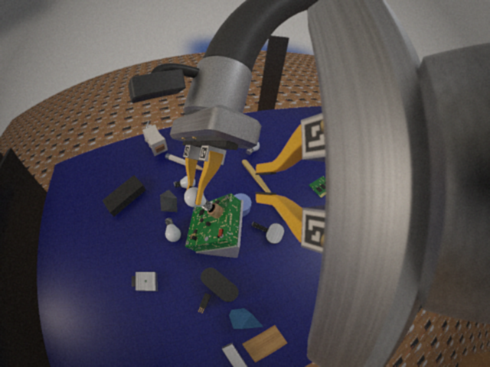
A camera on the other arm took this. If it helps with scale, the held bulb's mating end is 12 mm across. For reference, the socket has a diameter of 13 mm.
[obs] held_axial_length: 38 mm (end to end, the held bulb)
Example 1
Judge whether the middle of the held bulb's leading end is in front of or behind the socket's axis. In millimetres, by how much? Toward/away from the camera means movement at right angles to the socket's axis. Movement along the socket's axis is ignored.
Unclear from this view: somewhere between 7.0 mm in front and 3.0 mm behind. I'd look again from closer, or from another side.

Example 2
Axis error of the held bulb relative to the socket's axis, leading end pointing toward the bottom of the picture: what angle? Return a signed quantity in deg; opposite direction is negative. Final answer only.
0

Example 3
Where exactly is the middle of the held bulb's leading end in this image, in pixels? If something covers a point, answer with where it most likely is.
[209, 206]

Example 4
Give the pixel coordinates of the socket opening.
[211, 208]

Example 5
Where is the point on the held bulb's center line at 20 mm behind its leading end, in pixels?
[197, 199]

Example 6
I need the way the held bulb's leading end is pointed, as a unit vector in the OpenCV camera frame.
[0.60, 0.52, 0.61]

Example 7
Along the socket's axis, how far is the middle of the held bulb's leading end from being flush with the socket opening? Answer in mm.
4.6 mm

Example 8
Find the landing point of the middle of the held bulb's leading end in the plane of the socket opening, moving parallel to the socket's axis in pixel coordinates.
[211, 208]
